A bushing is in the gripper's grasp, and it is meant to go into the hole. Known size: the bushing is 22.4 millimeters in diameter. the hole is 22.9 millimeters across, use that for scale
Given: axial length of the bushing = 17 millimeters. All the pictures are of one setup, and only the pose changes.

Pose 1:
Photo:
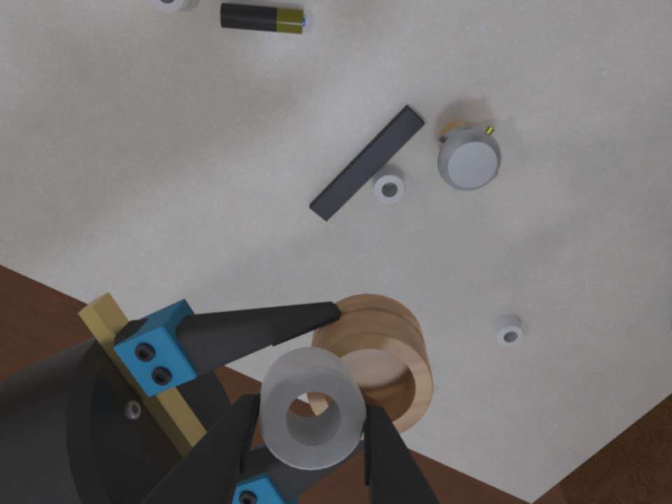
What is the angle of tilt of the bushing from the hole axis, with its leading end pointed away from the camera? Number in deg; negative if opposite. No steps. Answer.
17

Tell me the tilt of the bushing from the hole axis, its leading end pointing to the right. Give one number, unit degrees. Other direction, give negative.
-8

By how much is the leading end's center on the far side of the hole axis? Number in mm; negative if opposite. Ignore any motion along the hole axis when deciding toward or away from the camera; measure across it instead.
-2.2

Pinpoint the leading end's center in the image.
x=308, y=393

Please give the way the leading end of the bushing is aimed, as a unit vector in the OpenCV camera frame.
[-0.11, -0.07, 0.99]

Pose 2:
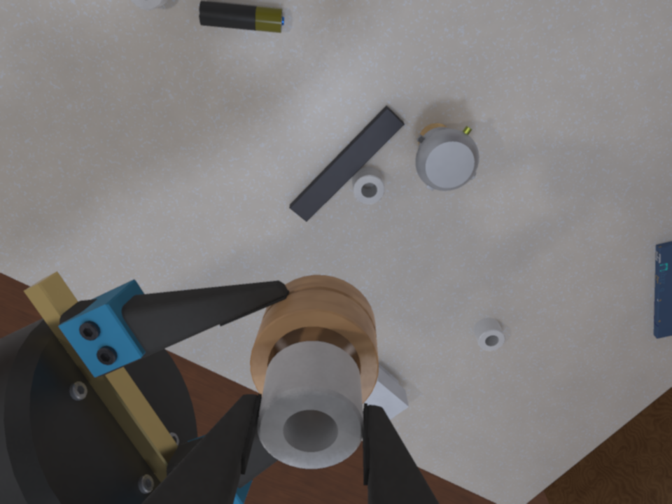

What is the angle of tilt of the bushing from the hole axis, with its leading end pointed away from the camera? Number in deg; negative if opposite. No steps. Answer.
-5

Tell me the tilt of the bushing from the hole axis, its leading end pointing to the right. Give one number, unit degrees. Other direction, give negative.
-3

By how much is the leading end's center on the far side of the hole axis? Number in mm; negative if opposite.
0.1

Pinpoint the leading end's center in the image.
x=313, y=380

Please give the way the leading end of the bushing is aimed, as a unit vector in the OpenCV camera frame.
[-0.01, -0.43, 0.90]
